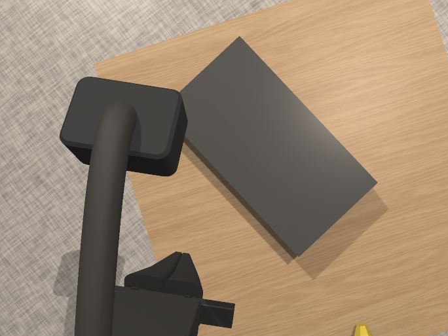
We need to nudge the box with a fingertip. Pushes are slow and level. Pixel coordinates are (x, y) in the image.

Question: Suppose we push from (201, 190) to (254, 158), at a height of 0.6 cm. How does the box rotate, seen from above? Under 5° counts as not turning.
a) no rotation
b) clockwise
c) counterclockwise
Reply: a
